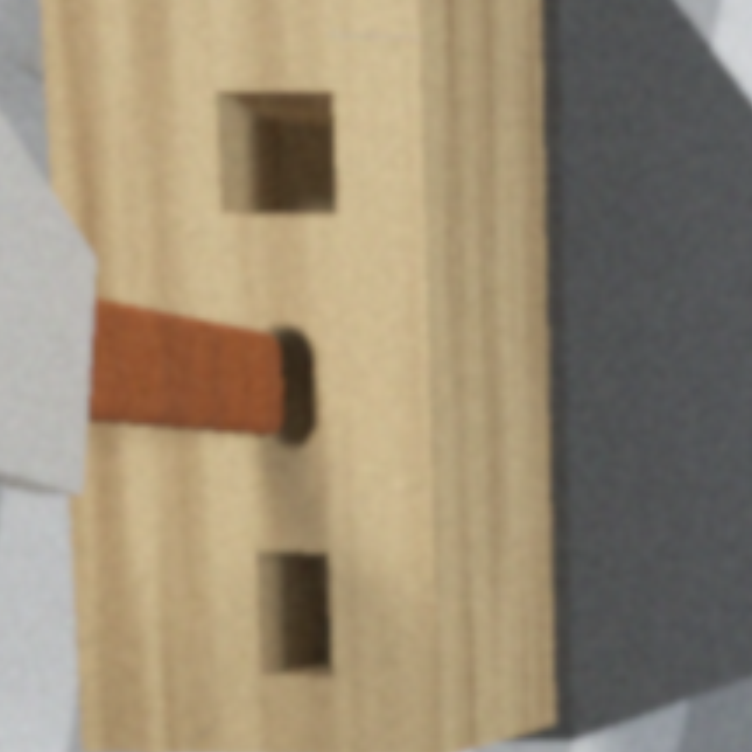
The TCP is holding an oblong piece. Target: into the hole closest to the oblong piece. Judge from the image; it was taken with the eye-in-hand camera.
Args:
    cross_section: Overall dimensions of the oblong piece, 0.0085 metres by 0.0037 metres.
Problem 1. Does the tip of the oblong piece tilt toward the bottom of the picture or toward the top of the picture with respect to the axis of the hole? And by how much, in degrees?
1° up

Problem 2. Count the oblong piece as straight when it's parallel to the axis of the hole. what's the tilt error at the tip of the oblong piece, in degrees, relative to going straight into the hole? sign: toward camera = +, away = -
+2°

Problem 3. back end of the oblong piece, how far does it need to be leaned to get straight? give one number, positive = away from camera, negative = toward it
-2°

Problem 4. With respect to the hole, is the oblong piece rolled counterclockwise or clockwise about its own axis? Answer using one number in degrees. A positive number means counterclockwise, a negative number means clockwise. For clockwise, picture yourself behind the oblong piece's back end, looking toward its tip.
0

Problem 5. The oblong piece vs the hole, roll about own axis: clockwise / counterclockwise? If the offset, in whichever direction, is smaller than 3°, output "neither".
neither

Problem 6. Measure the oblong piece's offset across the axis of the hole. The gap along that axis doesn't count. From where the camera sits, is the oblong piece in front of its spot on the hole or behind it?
behind

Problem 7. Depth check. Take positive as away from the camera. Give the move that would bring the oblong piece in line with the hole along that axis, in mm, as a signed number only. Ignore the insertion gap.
-1.5
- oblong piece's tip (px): (260, 383)
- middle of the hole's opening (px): (286, 387)
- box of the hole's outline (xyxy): [256, 328, 315, 445]
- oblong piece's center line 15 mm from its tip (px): (167, 370)
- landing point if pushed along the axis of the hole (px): (268, 385)
